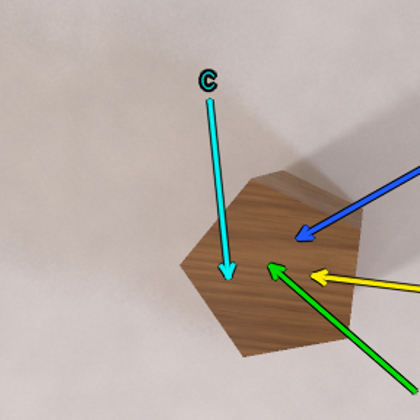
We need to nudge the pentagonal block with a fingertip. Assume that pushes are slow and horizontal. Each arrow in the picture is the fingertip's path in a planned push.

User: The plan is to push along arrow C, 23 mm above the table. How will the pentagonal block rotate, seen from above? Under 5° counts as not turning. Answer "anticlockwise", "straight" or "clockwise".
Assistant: anticlockwise

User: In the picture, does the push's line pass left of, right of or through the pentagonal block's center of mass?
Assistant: Left of it

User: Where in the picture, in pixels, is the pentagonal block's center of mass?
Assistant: (290, 258)

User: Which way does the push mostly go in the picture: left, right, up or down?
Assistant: down
